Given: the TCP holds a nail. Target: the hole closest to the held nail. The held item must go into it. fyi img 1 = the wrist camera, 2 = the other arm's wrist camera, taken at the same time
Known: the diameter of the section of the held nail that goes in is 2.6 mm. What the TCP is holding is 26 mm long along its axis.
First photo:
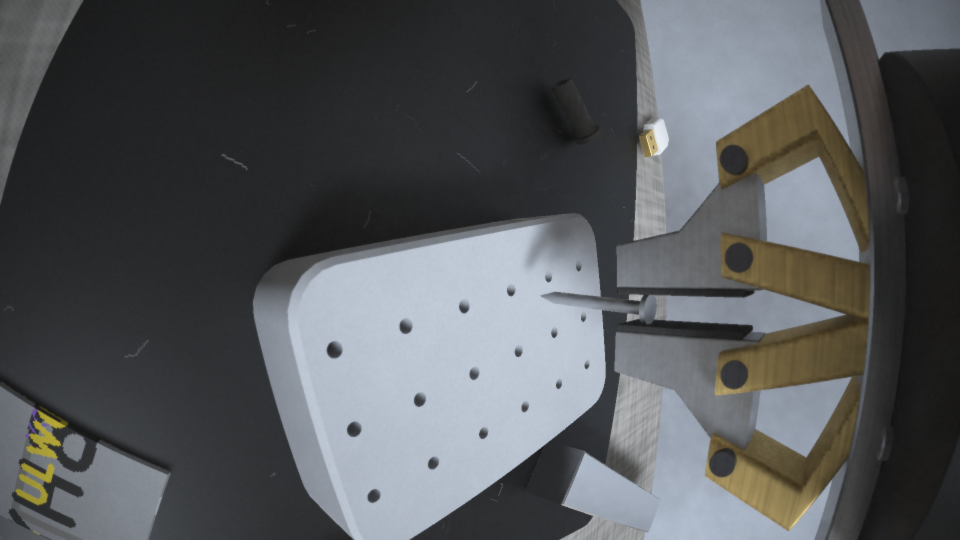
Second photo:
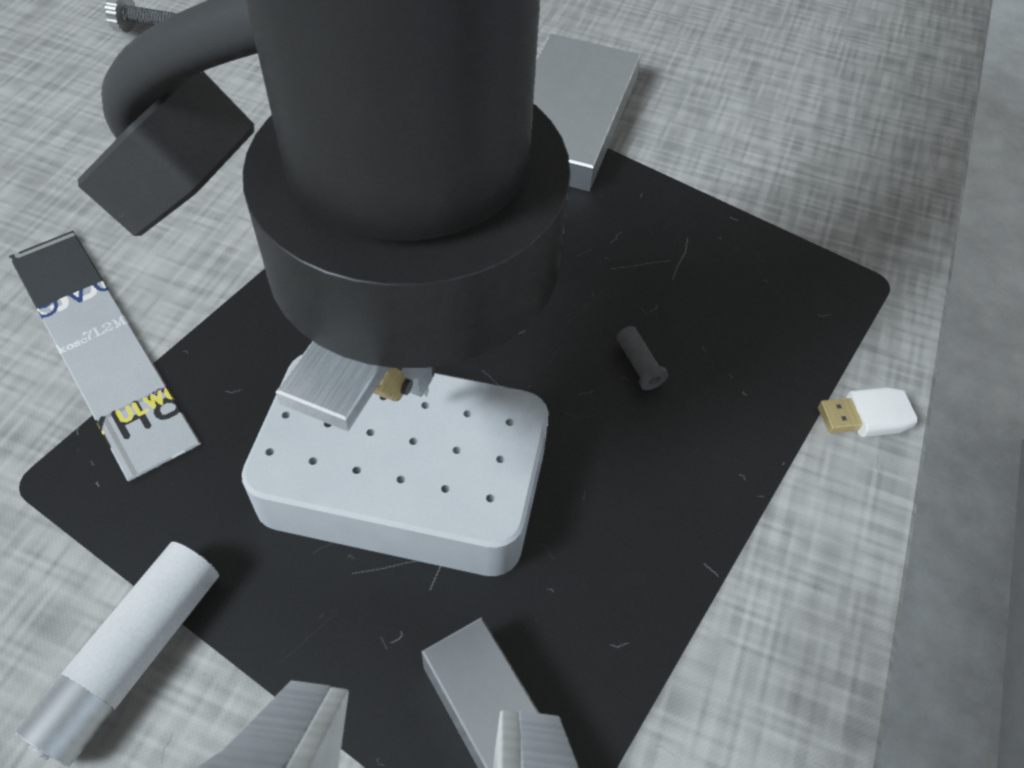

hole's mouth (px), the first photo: (511, 290)
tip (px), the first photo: (541, 295)
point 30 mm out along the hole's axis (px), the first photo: (633, 294)
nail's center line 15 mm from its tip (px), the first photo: (599, 303)
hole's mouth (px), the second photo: (425, 405)
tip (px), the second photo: (426, 396)
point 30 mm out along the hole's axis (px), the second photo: (421, 351)
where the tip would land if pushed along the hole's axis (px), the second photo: (427, 409)
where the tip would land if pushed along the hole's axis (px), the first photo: (514, 294)
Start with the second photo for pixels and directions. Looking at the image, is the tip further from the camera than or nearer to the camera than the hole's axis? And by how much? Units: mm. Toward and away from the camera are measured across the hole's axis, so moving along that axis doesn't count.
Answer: 2 mm nearer
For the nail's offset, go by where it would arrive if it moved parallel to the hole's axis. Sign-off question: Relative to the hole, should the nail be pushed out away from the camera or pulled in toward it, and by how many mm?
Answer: Out away from the camera, 2 mm
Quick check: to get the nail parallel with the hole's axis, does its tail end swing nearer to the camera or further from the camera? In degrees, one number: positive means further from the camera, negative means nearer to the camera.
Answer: 1
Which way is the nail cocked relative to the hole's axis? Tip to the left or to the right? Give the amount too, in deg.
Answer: Can't tell exactly from this view: somewhere between 19° left and 9° right. A closer look or another angle would help.
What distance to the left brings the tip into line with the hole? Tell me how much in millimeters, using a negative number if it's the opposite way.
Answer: 1
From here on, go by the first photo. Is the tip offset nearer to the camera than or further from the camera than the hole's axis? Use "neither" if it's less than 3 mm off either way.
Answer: neither
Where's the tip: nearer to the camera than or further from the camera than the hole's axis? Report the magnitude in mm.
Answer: 1 mm further
